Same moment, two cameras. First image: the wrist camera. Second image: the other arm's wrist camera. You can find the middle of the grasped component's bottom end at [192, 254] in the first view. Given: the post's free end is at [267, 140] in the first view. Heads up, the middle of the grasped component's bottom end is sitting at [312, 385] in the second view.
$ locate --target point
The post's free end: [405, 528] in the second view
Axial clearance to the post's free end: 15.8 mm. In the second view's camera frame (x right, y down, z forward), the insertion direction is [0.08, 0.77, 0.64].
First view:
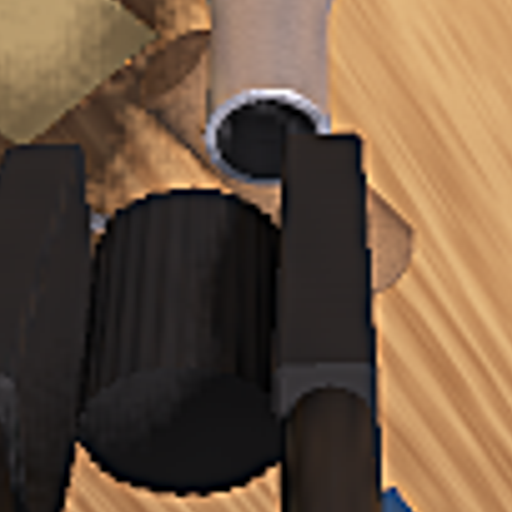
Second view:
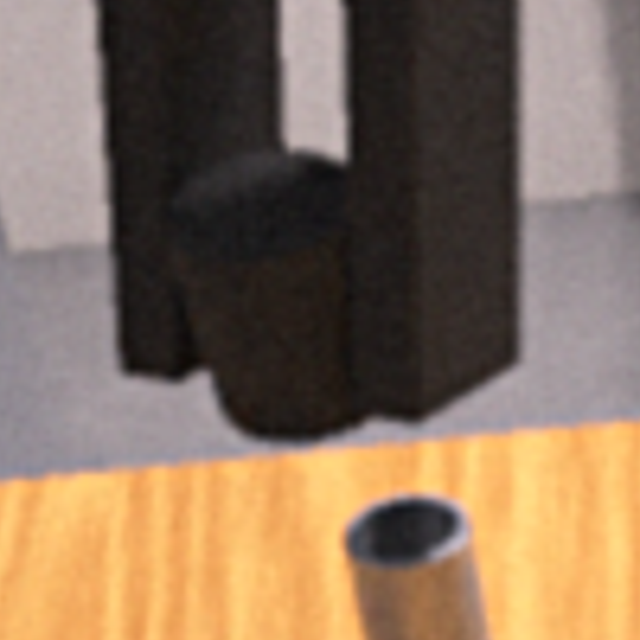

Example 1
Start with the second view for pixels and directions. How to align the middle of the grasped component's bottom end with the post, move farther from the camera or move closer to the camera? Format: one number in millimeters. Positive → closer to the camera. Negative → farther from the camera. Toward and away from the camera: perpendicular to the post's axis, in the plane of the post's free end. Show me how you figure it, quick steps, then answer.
The second view: leading end at [312, 385], post at [405, 528]
The first view: leading end at [192, 254], post at [267, 140]
Let g be the gap along the axis, d the offset away from the second view's camera, and s the offset to the right in the second view
s ≈ -6.1 mm
In the second view it looks 14.9 mm out along the axis: 0.82 g + 0.57 d + 0.01 s = 14.9
In the first view it looks 10.9 mm out along the axis: 0.63 g - 0.61 d - 0.48 s = 10.9
Solving: g = 15.9 mm, d = 3.4 mm
Answer: 3.4

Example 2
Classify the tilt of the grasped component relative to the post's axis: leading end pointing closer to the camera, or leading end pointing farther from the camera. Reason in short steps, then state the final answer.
If it were straight, the grasped component would be seen about 58° from end-on
It's seen about 54° from end-on
Its tail end leans 58 - 54 = 4° closer to the camera, so its leading end points farther from the camera
Answer: Farther
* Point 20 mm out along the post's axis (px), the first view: [265, 277]
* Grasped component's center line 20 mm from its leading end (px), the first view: [184, 427]
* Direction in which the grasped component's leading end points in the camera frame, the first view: [-0.01, -0.64, 0.77]
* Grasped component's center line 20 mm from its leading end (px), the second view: [265, 211]
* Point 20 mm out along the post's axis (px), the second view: [372, 355]
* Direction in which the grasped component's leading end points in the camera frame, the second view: [0.11, 0.71, 0.69]
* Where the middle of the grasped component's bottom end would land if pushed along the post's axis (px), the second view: [340, 520]
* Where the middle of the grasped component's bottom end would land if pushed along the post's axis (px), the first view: [198, 148]
